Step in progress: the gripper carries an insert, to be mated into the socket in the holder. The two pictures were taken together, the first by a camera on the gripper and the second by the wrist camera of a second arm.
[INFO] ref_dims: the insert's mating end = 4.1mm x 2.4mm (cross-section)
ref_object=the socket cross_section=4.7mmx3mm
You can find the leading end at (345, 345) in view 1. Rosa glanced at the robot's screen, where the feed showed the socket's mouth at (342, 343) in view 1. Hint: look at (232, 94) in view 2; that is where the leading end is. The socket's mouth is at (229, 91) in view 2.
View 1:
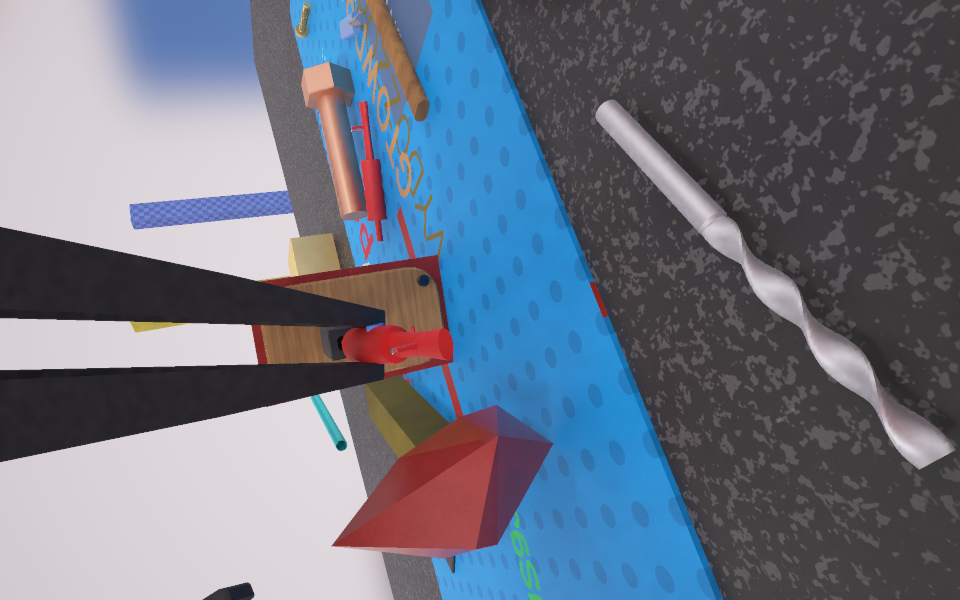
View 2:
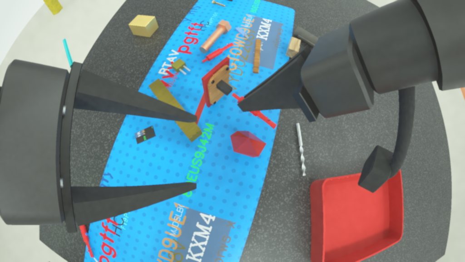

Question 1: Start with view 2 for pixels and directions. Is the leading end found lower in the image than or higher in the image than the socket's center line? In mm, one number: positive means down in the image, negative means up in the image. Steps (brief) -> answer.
Leading end at (232, 94), socket at (229, 91)
Gap along the axis ≈ 4.2 mm
Pushed straight in, it lands at (229, 91)
Its miss has a component of 0.1 px down in the image
Scale that way ≈ 0.88 px/mm
Offset = 0.1 / 0.88 = 0.1 mm
So: +0.1
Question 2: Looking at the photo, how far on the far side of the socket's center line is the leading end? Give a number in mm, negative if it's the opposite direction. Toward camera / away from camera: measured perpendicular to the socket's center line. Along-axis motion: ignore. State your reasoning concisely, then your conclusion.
View 2: leading end at (232, 94), socket at (229, 91)
View 1: leading end at (345, 345), socket at (342, 343)
Let g be the gap along the axis, d the offset away from view 2's camera, and s the offset downward in view 2
s ≈ 0.1 mm
In view 2 it looks 4.1 mm out along the axis: 0.95 g + 0.31 d = 4.1
In view 1 it looks -0.1 mm across the axis (down is positive): -0.91 d + 0.41 s = -0.1
Solving: g = 4.3 mm, d = 0.2 mm
So: +0.2
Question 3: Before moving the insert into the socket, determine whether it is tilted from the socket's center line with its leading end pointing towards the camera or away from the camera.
Towards
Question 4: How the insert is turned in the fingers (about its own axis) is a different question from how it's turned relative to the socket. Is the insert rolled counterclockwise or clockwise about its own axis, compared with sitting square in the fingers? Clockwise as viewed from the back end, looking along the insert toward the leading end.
Counterclockwise
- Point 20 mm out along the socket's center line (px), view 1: (356, 351)
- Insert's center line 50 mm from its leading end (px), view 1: (421, 344)
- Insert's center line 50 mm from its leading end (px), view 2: (267, 121)
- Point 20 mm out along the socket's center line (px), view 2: (243, 102)
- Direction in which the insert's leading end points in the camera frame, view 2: [-0.79, -0.61, 0.02]
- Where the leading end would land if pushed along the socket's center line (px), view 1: (343, 343)
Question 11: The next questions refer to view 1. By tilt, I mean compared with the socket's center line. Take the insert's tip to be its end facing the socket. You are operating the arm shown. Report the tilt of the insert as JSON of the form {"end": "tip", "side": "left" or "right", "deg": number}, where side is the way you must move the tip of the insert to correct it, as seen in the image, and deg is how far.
{"end": "tip", "side": "right", "deg": 8}
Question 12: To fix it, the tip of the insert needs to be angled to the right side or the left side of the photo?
It needs to be angled to the right side.
